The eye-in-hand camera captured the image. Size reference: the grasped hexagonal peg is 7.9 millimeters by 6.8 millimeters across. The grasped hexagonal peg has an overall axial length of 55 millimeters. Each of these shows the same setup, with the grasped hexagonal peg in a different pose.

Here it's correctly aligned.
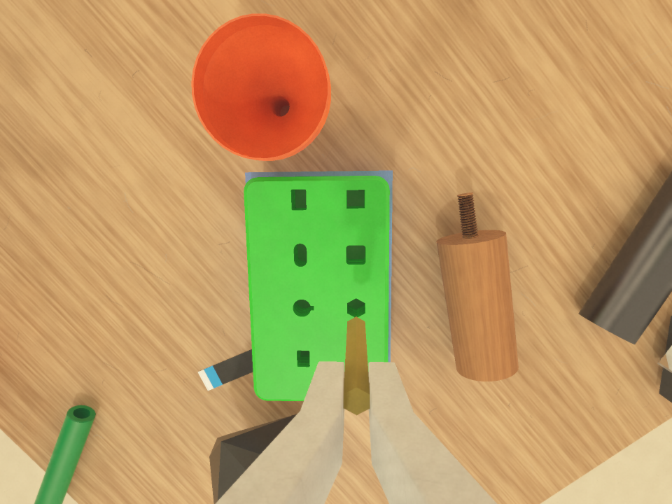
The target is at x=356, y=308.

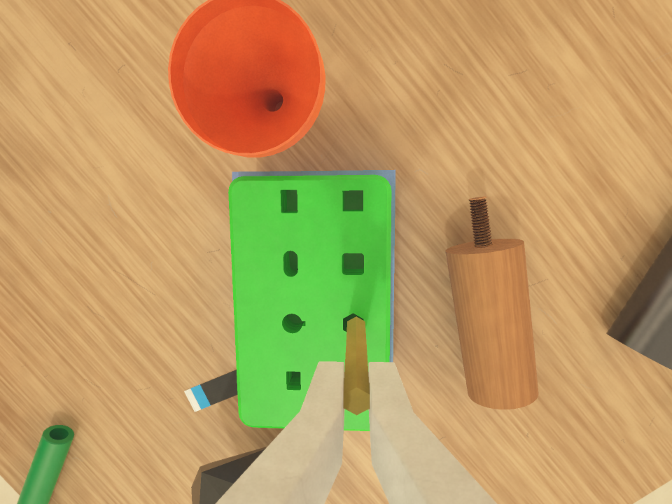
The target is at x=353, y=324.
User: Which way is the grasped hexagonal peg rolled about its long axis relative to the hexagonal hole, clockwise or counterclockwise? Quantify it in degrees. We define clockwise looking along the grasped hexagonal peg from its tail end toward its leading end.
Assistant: 0.2 deg counterclockwise
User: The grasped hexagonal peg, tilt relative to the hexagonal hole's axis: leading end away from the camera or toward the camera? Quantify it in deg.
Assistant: 1.6 deg toward

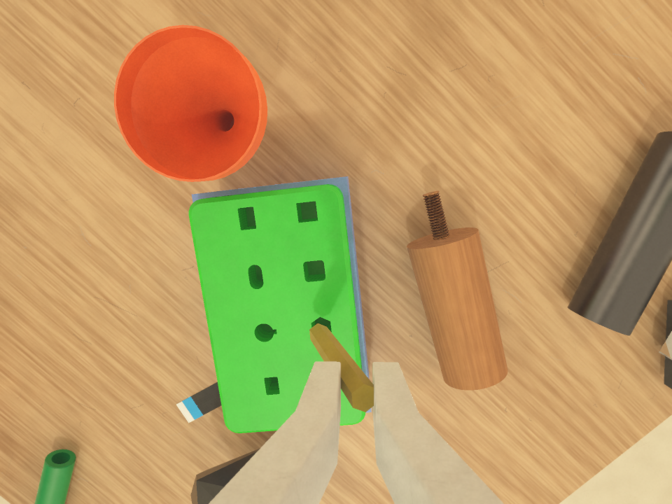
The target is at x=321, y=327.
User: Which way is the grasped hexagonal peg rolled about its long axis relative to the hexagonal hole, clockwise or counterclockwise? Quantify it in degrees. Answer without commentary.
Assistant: 2.5 deg clockwise
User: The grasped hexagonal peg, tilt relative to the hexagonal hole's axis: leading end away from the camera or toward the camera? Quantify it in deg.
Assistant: 6.8 deg away

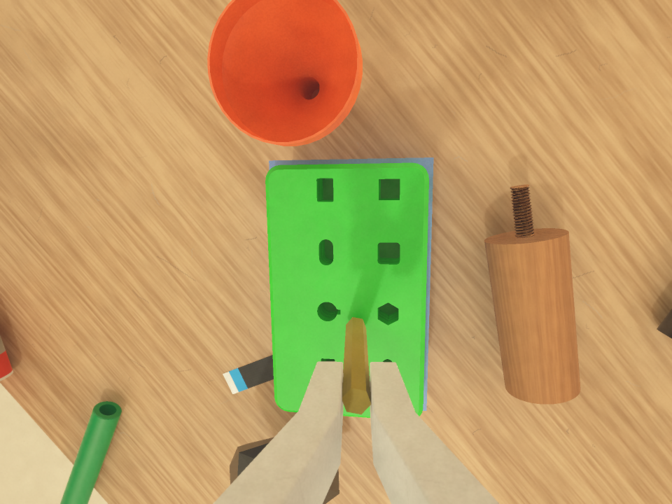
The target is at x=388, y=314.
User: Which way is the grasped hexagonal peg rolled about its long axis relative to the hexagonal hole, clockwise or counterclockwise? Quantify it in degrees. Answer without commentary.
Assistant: 19.3 deg counterclockwise

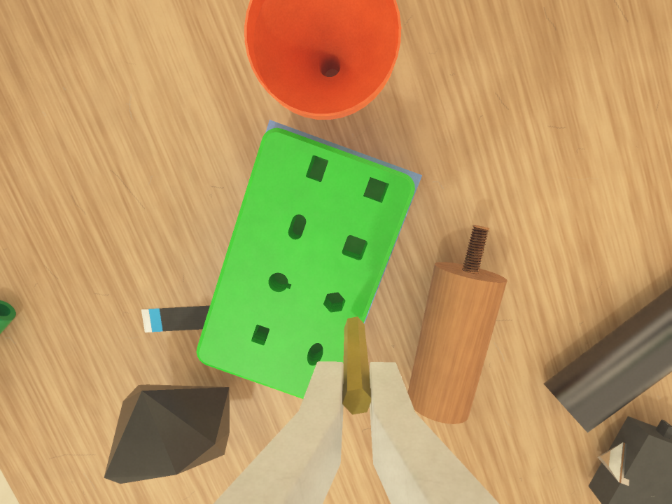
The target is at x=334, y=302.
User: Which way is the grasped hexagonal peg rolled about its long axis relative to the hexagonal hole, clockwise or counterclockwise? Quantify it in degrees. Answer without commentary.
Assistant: 0.9 deg counterclockwise
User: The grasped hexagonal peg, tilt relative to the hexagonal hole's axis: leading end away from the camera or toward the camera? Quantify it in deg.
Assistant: 0.2 deg toward
